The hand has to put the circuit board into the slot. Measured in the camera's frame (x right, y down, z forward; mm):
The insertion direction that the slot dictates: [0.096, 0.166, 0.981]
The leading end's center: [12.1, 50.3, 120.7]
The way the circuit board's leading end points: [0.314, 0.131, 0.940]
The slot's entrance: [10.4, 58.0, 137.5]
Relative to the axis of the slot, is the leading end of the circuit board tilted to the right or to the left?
Right

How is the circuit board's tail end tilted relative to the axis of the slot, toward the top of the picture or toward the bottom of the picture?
Down

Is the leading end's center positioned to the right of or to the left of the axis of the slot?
Right

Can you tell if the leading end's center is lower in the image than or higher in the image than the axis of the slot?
Higher
